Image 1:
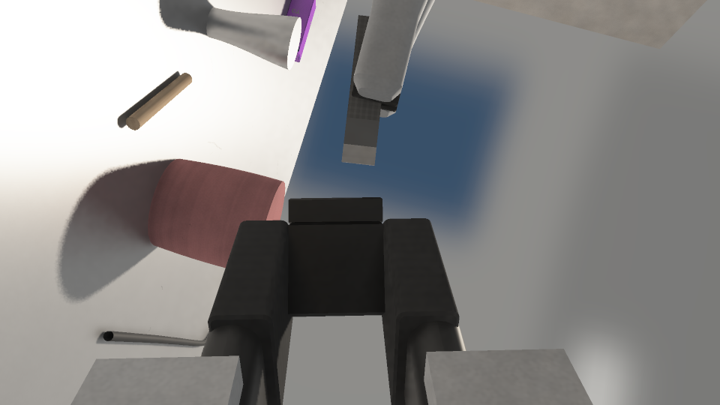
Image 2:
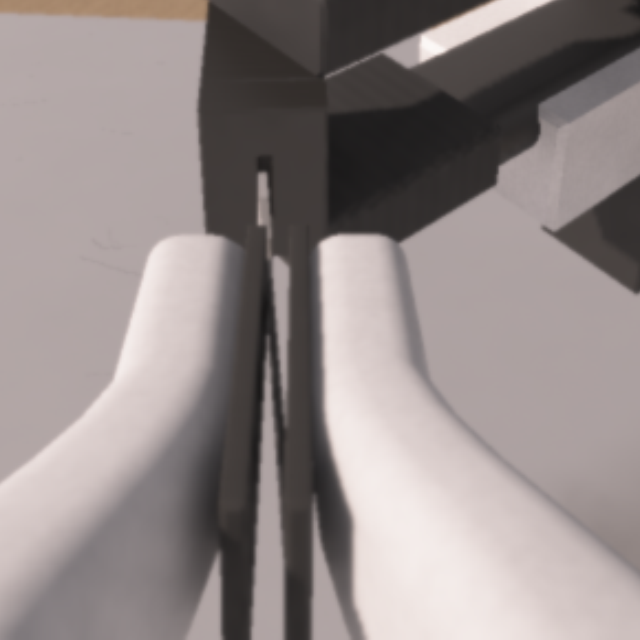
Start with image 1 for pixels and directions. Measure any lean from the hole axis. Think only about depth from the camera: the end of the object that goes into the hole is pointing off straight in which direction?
Away from the camera

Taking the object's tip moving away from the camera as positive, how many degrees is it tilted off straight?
2.9°

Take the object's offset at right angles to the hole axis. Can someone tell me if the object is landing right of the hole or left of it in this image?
It's landing right of it.

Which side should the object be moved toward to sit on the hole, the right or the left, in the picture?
left

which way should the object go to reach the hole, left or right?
left

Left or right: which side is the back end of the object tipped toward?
Right

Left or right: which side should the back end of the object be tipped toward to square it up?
Left

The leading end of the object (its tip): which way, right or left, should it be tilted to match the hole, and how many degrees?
Right, 7.2°
